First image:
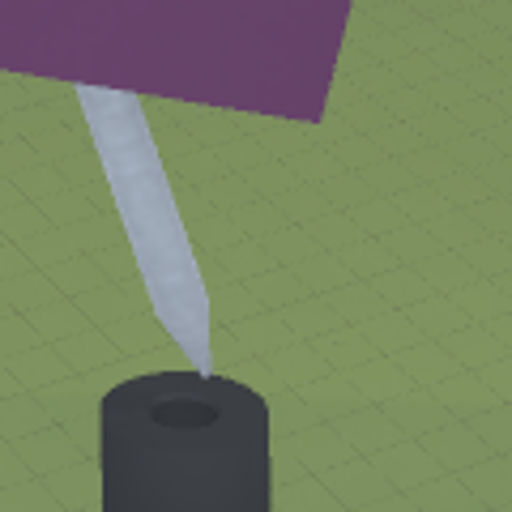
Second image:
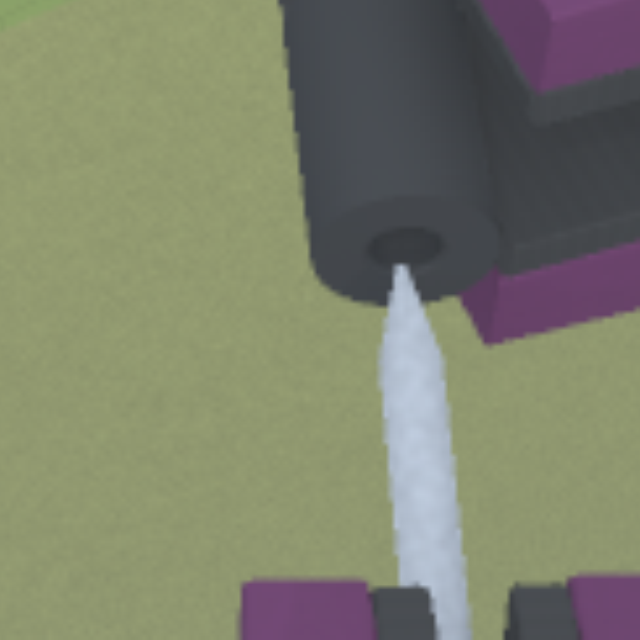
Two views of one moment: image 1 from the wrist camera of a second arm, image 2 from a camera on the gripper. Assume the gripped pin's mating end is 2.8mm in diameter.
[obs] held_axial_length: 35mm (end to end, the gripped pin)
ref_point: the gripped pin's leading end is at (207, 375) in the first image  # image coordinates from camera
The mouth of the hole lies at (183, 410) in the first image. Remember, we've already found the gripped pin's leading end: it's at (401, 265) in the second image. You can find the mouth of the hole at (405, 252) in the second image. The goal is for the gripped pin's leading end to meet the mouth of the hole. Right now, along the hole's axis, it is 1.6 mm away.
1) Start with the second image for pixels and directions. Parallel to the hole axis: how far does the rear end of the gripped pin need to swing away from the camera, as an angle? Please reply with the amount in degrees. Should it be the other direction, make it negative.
-17
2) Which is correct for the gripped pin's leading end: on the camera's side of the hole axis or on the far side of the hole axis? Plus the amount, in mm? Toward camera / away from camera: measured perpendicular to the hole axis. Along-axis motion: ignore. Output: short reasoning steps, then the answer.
The second image: tip at (401, 265), hole at (405, 252)
The first image: tip at (207, 375), hole at (183, 410)
Let g be the gap along the axis, d the offset away from the second image's camera, and s the offset to the right in the second image
s ≈ -0.3 mm
In the second image it looks 0.5 mm out along the axis: 0.83 g + 0.56 d = 0.5
In the first image it looks 1.3 mm across the axis (right is positive): -0.94 d + 0.34 s = 1.3
Solving: g = 1.6 mm, d = -1.5 mm
So: 1.5 mm to the camera's side
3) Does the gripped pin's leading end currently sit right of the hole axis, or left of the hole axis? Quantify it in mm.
0.3 mm left
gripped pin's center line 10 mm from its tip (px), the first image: (147, 208)
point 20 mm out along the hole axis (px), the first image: (175, 49)
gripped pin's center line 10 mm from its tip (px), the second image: (423, 491)
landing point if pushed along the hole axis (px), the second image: (396, 234)
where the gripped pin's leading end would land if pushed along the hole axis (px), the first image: (207, 404)
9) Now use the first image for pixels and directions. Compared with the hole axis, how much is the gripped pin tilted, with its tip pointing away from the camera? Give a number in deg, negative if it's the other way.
+3
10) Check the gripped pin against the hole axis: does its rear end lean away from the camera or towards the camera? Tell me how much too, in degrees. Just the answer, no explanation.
3° towards
